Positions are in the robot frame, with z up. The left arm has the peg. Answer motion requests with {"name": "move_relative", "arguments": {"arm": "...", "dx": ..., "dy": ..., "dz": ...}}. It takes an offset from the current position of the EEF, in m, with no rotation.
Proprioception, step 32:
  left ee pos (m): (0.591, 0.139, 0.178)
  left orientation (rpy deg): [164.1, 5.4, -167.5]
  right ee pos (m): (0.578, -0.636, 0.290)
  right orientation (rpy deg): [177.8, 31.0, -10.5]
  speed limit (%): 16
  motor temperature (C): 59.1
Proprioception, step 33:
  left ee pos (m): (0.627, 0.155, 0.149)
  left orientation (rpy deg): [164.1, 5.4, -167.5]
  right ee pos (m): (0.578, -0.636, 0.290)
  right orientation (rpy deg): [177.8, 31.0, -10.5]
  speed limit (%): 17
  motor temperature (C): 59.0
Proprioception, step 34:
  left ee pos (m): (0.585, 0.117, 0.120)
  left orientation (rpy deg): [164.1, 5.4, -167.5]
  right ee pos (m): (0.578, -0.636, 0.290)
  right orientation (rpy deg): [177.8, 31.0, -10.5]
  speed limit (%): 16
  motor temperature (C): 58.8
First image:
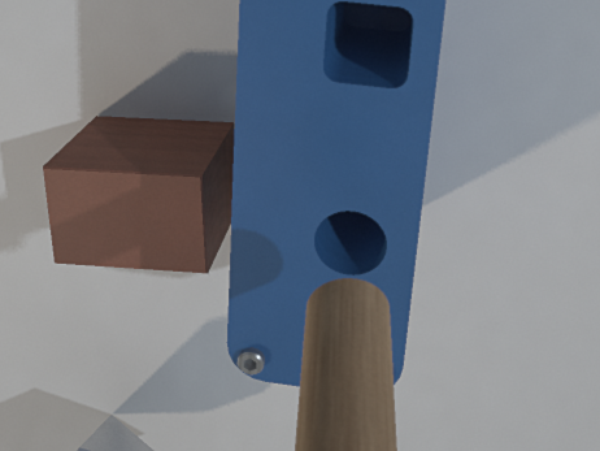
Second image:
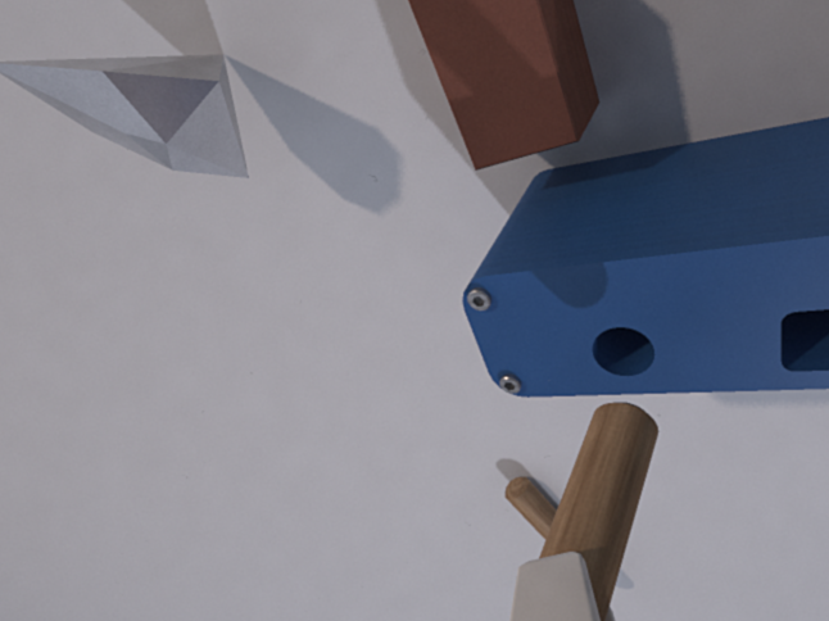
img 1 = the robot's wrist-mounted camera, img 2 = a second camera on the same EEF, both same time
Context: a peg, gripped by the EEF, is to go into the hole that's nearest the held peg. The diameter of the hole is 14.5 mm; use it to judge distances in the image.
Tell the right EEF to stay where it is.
{"name": "move_relative", "arguments": {"arm": "right", "dx": 0.000, "dy": 0.000, "dz": 0.000}}
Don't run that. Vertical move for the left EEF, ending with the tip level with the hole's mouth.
{"name": "move_relative", "arguments": {"arm": "left", "dx": 0.000, "dy": 0.000, "dz": -0.021}}
